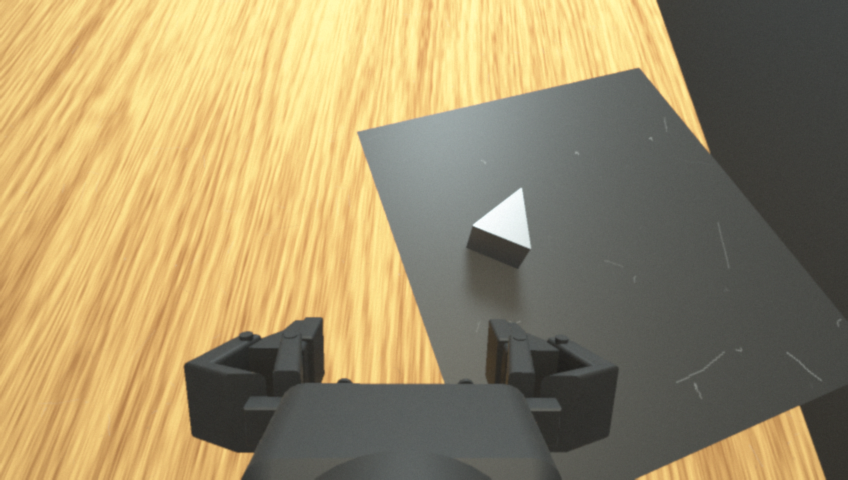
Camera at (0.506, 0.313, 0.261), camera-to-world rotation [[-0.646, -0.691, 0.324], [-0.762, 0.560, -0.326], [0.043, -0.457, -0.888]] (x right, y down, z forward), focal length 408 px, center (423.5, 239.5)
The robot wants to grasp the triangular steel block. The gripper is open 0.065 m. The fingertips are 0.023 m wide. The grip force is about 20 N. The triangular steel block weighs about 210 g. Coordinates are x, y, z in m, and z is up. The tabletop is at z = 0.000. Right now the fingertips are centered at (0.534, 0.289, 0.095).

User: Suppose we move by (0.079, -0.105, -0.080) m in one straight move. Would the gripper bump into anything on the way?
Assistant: Yes
